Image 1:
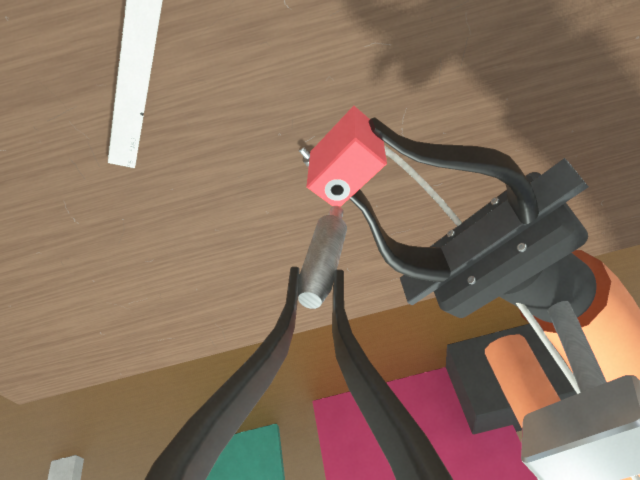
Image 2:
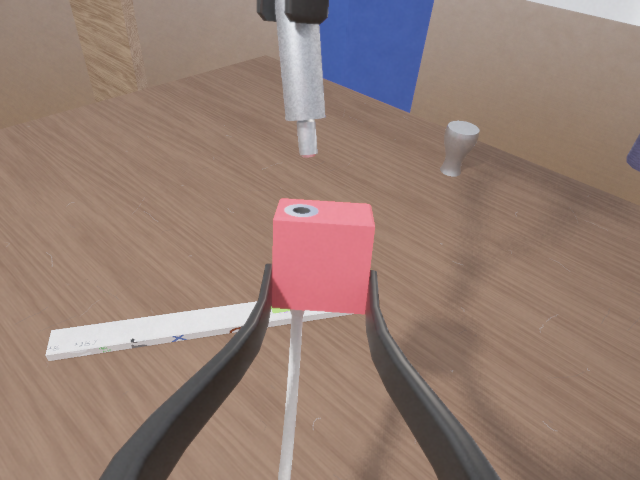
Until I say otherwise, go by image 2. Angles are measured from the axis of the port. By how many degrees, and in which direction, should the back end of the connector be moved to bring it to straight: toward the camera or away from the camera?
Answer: 7°, toward the camera
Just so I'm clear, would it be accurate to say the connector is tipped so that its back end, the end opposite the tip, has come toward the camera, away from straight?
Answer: No
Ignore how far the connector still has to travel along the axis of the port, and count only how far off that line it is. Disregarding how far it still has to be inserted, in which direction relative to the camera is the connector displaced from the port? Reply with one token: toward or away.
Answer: away
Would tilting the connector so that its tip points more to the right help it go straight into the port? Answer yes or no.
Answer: no
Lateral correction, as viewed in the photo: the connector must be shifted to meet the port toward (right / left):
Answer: Left
